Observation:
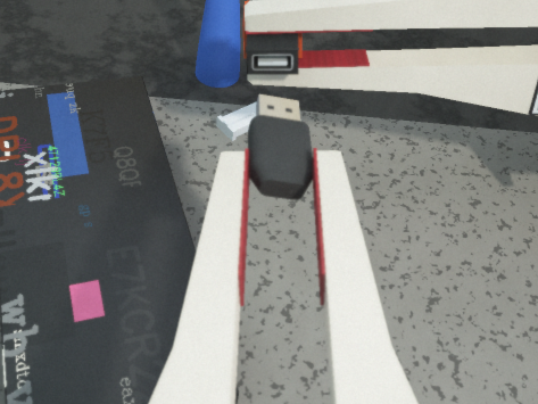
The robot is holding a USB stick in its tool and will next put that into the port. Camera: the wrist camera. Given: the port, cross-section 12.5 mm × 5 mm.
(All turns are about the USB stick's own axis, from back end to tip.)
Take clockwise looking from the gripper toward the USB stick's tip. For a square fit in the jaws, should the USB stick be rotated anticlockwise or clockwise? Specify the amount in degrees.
Anticlockwise, 14°
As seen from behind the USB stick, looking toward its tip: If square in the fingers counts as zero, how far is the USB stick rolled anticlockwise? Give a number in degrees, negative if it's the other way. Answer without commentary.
-14
